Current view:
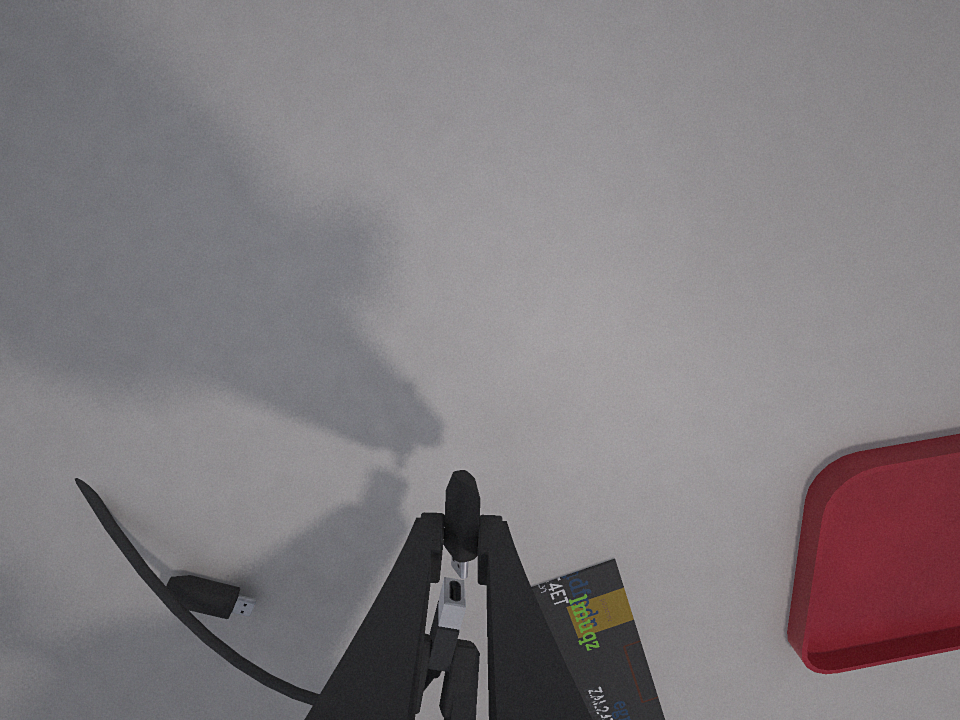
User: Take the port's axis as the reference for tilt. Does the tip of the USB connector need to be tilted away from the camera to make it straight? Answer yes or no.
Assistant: no

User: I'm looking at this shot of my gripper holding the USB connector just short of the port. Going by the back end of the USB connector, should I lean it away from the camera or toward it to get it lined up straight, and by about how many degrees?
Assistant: Away from the camera, 2.8°

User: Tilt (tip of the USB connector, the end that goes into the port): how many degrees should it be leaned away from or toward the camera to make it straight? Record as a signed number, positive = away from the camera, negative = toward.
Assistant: -2.8°

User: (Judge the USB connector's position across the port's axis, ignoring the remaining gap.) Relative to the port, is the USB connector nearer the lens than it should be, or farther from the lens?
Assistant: Farther

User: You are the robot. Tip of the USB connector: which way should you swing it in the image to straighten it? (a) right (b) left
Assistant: b

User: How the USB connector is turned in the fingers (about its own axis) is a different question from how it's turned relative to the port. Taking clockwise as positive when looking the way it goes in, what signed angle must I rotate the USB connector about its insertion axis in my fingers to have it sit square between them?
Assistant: 27.6°

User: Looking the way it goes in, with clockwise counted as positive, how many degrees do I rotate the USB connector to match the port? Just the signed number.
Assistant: +24.7

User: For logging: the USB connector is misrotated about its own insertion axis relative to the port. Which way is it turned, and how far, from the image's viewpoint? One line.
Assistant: counterclockwise 24.7 degrees
